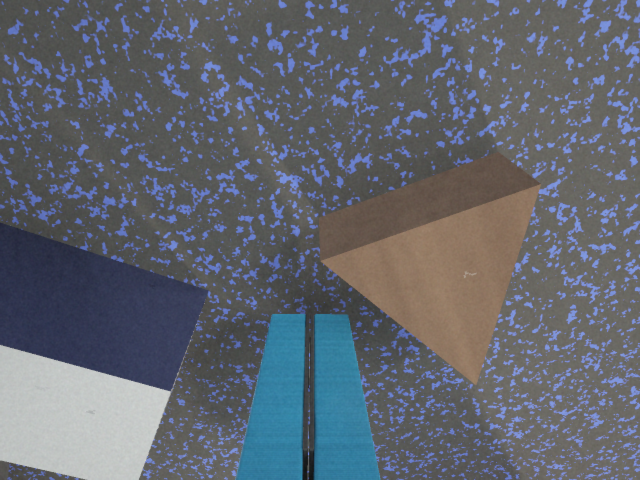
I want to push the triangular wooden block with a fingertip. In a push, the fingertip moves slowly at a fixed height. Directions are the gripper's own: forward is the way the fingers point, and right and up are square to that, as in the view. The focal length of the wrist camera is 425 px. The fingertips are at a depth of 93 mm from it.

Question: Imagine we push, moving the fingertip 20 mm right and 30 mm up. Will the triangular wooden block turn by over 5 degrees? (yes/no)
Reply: yes

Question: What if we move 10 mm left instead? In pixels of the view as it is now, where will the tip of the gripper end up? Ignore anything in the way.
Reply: (264, 349)

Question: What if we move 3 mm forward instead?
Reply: (309, 341)
